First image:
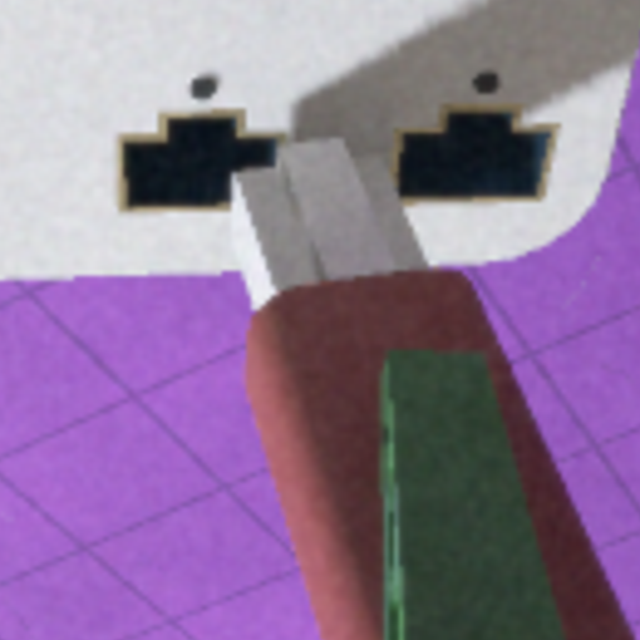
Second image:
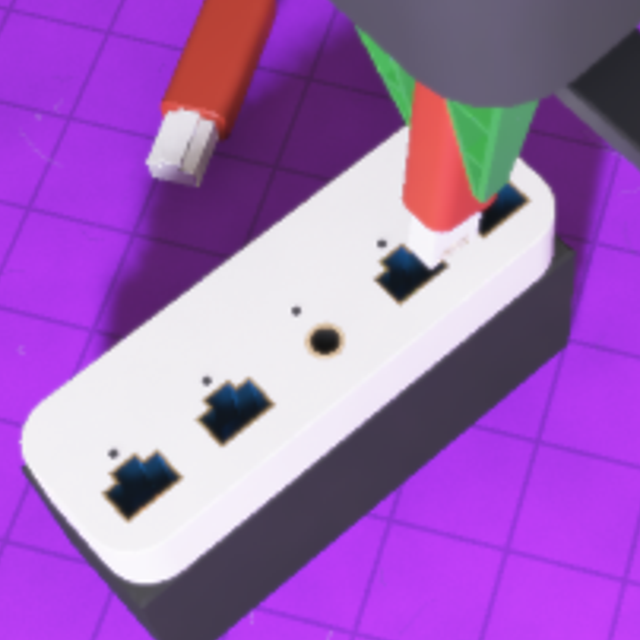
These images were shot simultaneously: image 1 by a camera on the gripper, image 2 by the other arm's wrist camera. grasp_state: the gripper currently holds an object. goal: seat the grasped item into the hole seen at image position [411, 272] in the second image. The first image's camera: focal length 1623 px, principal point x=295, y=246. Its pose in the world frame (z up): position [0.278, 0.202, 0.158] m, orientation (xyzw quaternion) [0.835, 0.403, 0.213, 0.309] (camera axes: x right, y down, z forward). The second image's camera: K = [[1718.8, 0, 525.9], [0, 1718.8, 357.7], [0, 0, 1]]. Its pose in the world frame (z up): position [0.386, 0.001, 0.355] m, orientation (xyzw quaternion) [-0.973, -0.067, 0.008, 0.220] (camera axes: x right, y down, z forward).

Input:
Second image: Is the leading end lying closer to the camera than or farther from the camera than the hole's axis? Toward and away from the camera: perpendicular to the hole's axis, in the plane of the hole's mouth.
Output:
Farther
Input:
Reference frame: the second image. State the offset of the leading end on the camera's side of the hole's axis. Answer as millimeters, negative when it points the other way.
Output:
-5
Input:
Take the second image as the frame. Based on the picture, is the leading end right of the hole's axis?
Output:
Yes
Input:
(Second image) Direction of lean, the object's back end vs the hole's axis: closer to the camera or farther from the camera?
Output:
Farther
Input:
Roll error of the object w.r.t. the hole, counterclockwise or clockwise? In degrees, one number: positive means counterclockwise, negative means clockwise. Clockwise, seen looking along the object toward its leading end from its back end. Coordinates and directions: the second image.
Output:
0
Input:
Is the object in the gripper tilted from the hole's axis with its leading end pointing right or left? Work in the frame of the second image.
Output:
Left
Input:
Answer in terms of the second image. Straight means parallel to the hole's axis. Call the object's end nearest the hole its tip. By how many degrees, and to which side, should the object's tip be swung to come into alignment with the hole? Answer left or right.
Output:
7 degrees, right
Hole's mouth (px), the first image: x=200, y=172
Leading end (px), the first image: x=304, y=192
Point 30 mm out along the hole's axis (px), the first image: x=230, y=474
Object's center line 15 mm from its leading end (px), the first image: x=357, y=332
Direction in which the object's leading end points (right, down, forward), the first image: [-0.25, -0.69, 0.68]
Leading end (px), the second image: x=441, y=242
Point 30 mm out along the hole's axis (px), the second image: x=403, y=192
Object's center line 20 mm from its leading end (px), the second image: x=451, y=181
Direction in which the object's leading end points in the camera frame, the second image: [-0.13, 0.50, 0.85]
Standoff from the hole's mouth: 3 mm
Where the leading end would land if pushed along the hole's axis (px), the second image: x=442, y=249
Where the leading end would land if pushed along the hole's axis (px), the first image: x=300, y=171
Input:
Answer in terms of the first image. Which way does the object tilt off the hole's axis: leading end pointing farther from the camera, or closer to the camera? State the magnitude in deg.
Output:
2° closer
